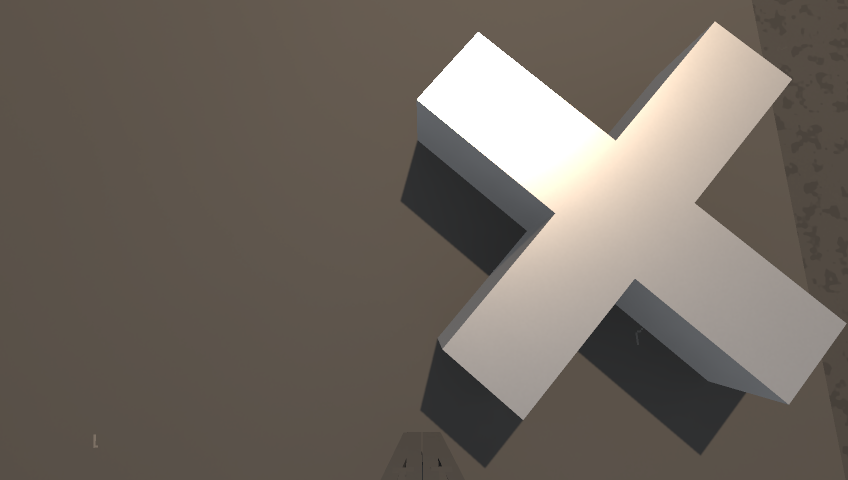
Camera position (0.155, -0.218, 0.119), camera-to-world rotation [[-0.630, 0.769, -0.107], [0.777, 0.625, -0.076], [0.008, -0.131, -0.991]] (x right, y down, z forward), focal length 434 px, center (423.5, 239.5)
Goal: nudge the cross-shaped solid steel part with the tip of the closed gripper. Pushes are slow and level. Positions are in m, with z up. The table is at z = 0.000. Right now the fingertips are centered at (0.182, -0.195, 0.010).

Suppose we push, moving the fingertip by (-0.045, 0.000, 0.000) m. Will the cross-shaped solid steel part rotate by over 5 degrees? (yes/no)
no

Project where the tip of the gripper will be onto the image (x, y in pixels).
(537, 295)

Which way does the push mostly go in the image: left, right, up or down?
up
